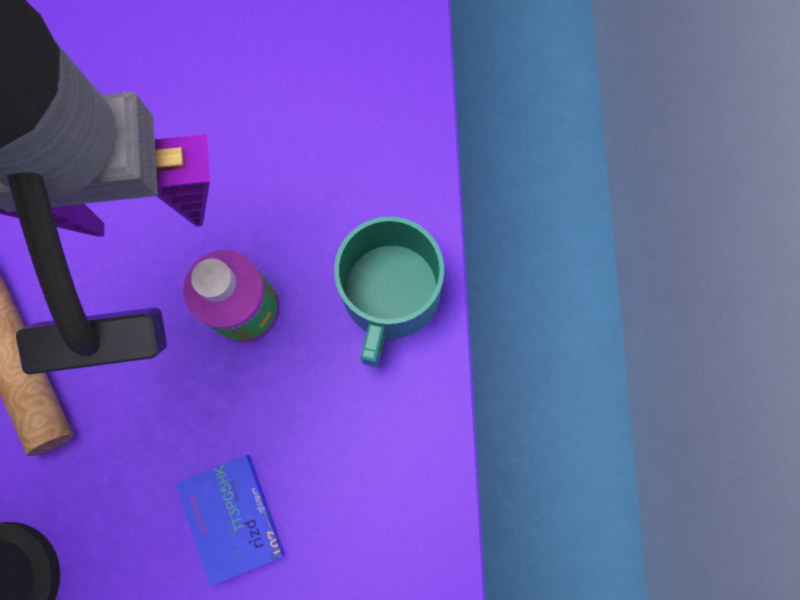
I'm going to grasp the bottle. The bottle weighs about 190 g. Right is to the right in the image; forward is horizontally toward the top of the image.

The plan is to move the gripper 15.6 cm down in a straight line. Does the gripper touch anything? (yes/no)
yes
